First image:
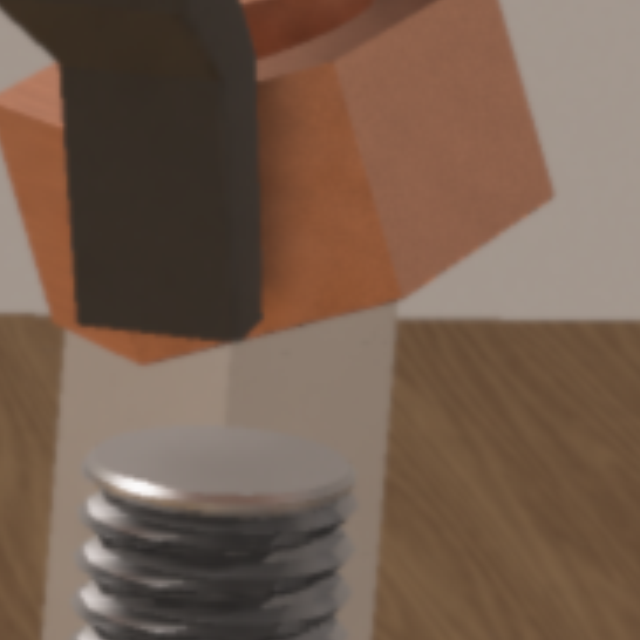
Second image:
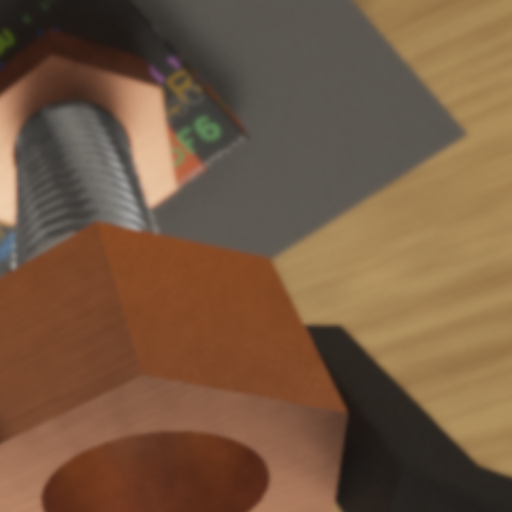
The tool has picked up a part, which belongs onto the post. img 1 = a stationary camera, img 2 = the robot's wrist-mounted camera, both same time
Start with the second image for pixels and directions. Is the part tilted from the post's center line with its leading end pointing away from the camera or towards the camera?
Towards

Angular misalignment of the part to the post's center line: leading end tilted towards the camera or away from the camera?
Towards

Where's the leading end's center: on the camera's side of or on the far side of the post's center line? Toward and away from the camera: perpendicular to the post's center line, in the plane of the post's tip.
Camera's side

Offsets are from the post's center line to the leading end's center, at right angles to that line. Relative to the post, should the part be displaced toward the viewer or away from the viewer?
Away from the viewer

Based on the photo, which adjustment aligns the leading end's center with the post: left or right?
Left

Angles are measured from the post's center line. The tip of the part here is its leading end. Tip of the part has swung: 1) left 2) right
1

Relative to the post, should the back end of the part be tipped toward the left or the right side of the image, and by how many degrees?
Toward the left side, 5 degrees
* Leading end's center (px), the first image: [303, 262]
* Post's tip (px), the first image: [221, 459]
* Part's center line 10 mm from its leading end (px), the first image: [271, 151]
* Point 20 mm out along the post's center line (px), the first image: [239, 227]
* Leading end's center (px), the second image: [110, 338]
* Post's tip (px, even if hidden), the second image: [93, 302]
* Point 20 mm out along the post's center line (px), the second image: [105, 388]
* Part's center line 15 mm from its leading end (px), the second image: [140, 447]
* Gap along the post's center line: 18 mm
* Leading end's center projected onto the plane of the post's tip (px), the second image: [98, 266]
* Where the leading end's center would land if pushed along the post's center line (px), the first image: [287, 470]

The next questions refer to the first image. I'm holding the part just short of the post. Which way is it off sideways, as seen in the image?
Right.

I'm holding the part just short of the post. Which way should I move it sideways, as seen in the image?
Left.

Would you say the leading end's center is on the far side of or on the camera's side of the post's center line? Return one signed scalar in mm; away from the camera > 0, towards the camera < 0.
-2

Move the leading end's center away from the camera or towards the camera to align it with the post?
Away
